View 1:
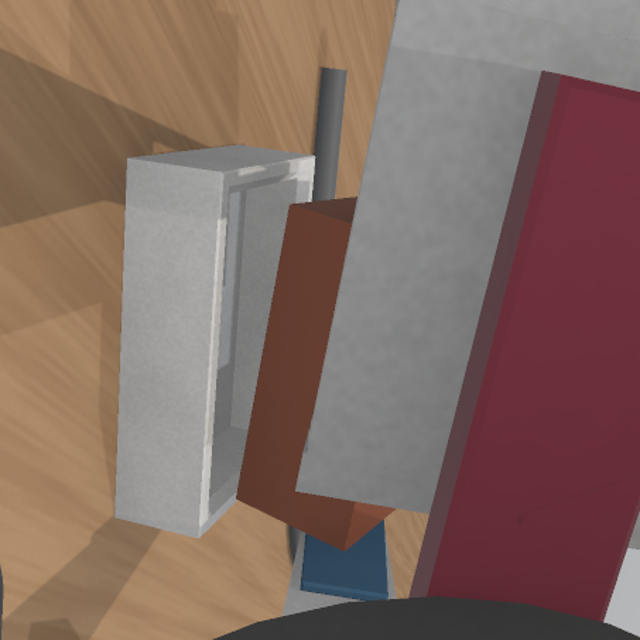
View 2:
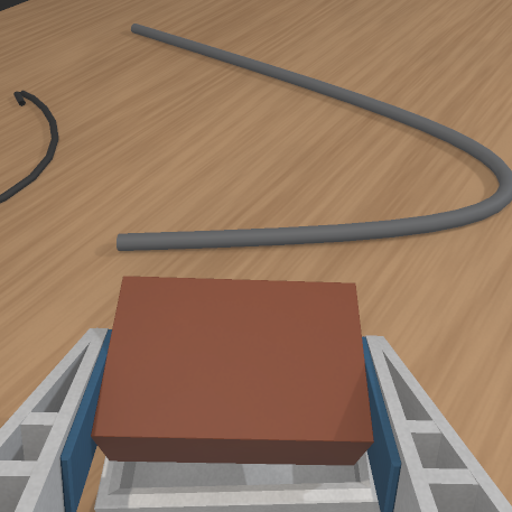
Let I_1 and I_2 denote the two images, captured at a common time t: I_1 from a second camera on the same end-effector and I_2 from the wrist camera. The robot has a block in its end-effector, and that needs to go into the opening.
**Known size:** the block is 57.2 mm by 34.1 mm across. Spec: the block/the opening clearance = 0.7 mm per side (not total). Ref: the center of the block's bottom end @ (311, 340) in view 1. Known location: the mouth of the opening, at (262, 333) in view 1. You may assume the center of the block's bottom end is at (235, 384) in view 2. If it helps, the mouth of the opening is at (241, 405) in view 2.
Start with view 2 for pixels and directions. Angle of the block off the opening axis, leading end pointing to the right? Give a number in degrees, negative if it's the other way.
-4

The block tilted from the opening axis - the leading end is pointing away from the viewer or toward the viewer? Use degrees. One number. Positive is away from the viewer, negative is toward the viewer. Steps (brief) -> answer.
Leading end at (235, 384)
20 mm back along its center line: (236, 357)
If it were straight, that would be at (228, 340)
The difference has a component of 17.1 px toward the viewer
At about 4.01 px/mm, that's 17.1 / 4.01 = 4.3 mm
Its rear end leans asin(4.3 / 20) = 12° that way, so its leading end points away from the viewer
=> 12

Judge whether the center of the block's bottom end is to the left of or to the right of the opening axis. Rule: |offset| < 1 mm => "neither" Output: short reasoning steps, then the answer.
Leading end at (235, 384), opening at (241, 405)
Gap along the axis ≈ 10.2 mm
Pushed straight in, it lands at (238, 404)
Its miss has a component of 1.9 px to the left
Scale that way ≈ 3.78 px/mm
Offset = 1.9 / 3.78 = 0.5 mm
=> neither
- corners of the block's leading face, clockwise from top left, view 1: (289, 203), (380, 193), (327, 444), (235, 498)
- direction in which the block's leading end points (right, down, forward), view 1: [-0.87, -0.31, 0.38]
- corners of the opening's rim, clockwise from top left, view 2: (144, 346), (342, 340), (361, 478), (117, 485)
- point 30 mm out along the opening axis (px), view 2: (231, 342)
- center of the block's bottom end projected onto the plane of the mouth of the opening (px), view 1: (263, 330)
